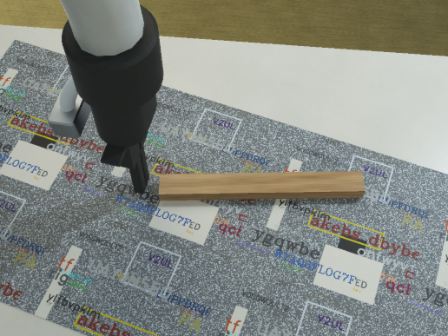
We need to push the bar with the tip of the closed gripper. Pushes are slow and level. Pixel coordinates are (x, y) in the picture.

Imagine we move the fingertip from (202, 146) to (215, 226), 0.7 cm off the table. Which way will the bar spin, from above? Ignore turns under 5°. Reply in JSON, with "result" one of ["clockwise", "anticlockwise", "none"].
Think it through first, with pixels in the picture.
In the picture, it goes mostly down.
The center of mass is at (261, 185).
The push's line passes left of the center of mass.
Pushing down, left of the center of mass, turns it counterclockwise.
Answer: {"result": "anticlockwise"}
